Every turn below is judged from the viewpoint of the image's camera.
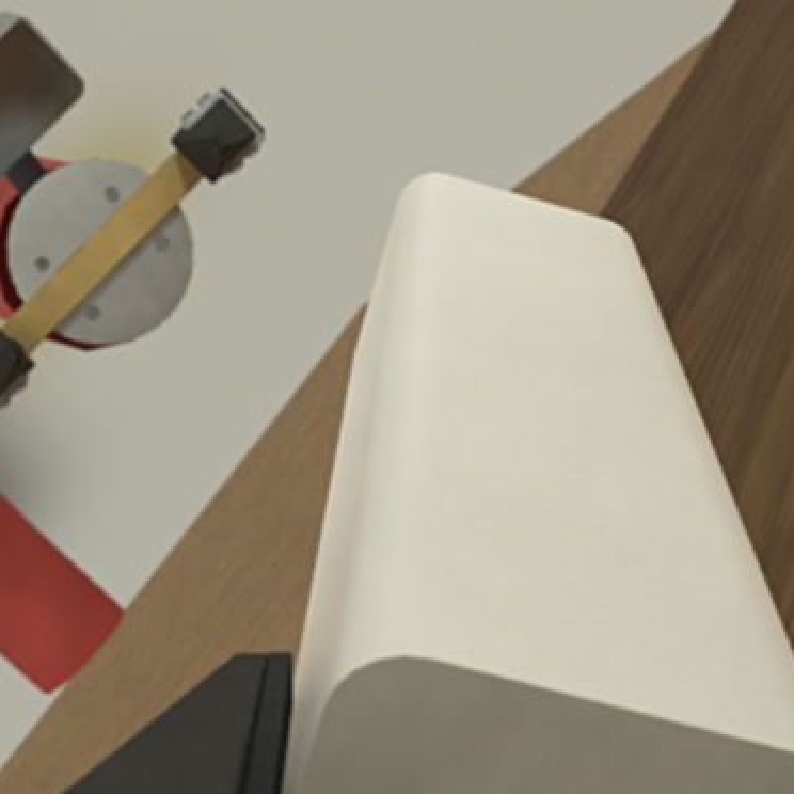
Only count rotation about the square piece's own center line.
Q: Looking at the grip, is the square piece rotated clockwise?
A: Yes
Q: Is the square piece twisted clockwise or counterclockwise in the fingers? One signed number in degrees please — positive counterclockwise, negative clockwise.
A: -15
